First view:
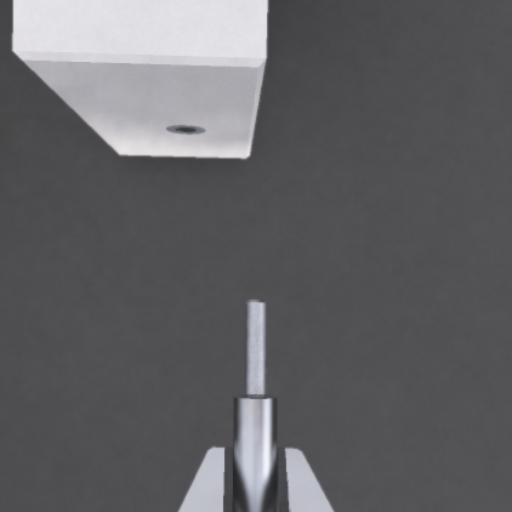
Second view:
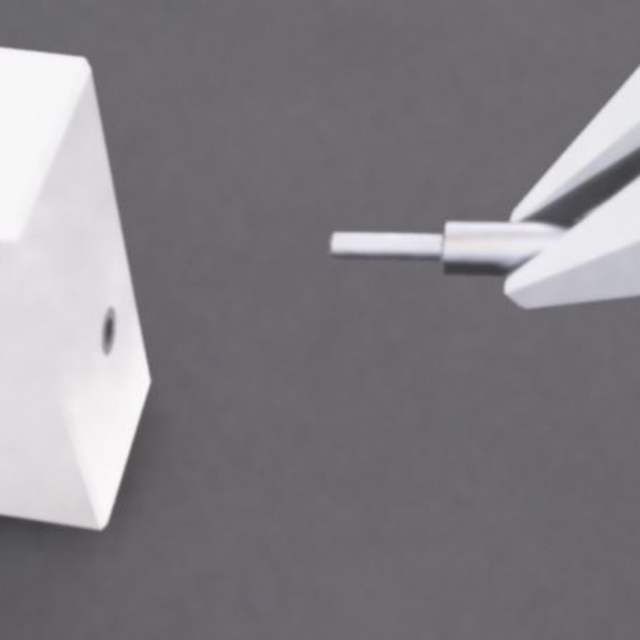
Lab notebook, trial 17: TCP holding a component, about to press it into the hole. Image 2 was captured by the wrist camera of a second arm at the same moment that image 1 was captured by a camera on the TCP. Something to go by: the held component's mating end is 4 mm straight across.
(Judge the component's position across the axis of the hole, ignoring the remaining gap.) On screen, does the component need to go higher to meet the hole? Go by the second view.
No
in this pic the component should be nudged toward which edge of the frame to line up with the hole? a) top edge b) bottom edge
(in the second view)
b
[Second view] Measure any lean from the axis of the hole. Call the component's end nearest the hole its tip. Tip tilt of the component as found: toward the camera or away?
As found, the tip is tilted 5.7° away from the camera.
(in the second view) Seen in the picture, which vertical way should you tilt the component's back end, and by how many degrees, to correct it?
Down, 5.6°
